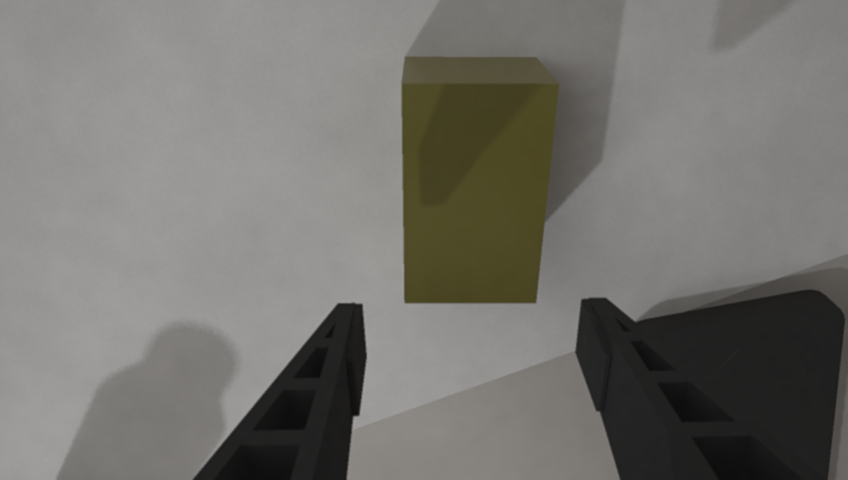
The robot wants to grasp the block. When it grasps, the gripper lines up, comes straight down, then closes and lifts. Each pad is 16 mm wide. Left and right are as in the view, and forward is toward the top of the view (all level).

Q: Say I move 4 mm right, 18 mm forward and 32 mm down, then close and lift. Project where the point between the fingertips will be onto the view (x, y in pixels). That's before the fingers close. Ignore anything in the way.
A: [478, 208]

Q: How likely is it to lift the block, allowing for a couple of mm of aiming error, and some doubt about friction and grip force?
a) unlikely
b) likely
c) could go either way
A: c

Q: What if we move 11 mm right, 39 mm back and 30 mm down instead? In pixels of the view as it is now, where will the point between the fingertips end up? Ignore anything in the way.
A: [495, 371]

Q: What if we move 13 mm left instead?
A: [420, 327]
